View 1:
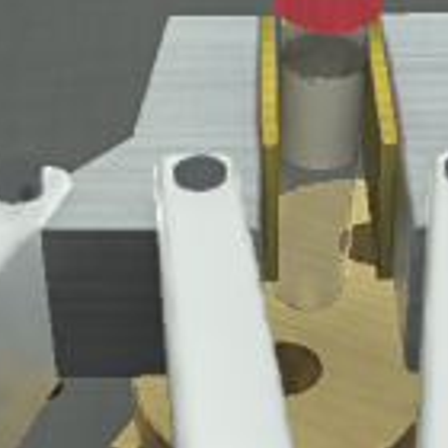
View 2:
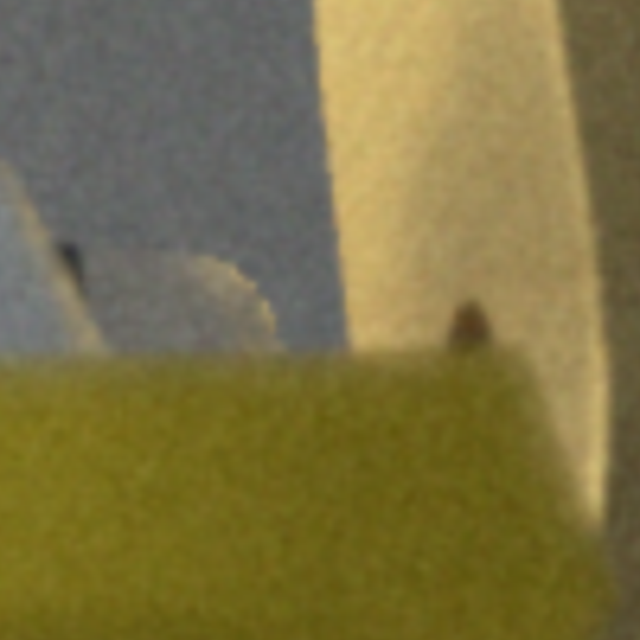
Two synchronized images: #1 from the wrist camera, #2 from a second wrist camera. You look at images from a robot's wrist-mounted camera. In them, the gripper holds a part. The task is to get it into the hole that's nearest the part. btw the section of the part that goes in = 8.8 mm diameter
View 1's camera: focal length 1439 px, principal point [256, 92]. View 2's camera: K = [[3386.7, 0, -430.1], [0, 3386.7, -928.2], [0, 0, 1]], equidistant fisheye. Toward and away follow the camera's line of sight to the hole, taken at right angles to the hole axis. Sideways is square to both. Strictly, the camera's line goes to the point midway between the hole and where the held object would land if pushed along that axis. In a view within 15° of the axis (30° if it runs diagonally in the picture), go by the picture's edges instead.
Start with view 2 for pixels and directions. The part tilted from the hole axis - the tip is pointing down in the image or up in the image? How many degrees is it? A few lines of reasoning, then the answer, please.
Tip at [271, 351]
10 mm back along its center line: [44, 351]
If it were straight, that would be at [41, 354]
The difference has a component of 3.0 px up in the image
At about 23.18 px/mm, that's 3.0 / 23.18 = 0.1 mm
Its tail end leans asin(0.1 / 10) = 1° that way, so its tip points down in the image
Answer: 1° down
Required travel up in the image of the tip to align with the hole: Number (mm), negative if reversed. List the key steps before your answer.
Tip at [271, 351], hole at [469, 404]
Gap along the axis ≈ 9.2 mm
Pushed straight in, it lands at [476, 346]
Its miss has a component of 58.5 px up in the image
Scale that way ≈ 22.55 px/mm
Offset = 58.5 / 22.55 = 2.6 mm
Answer: -2.6
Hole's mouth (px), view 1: [282, 368]
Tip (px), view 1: [305, 301]
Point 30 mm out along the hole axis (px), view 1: [281, 153]
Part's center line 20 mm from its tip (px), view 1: [315, 159]
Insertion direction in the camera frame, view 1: [0.01, 0.86, 0.52]
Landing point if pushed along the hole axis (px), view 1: [305, 363]
